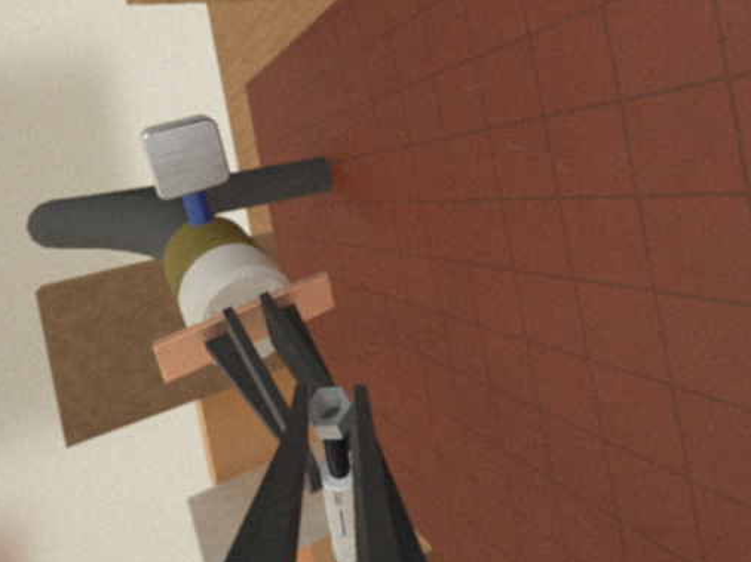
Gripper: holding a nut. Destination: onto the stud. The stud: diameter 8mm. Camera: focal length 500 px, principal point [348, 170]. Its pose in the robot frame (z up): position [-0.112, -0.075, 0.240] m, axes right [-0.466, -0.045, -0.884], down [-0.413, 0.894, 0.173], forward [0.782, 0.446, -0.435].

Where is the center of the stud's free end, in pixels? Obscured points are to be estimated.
[333, 428]
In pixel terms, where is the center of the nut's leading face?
[333, 419]
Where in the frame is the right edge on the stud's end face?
[345, 426]
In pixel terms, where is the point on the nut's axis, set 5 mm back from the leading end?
[329, 409]
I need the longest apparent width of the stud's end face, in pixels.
25 px
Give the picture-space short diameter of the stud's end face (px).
22 px
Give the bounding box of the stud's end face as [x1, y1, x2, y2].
[321, 417, 345, 440]
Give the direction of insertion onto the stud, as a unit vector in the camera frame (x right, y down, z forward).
[0.08, 0.86, 0.50]
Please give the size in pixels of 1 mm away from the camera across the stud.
3.0
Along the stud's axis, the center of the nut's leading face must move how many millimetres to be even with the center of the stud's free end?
5 mm
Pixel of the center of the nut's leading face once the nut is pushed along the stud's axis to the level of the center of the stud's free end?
[334, 428]
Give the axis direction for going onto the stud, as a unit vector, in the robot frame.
[0.00, 0.99, -0.14]
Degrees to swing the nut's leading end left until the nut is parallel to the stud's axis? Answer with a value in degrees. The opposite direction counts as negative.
+8.8
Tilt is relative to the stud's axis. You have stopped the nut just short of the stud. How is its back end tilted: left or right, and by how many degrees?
Left, 8.8°
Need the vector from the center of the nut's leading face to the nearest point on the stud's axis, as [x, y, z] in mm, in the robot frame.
[0.3, 0.1, 0.4]
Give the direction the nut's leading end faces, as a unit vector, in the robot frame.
[-0.07, 0.96, -0.27]
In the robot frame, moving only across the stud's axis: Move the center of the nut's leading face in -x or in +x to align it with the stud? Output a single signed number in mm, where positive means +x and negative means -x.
0
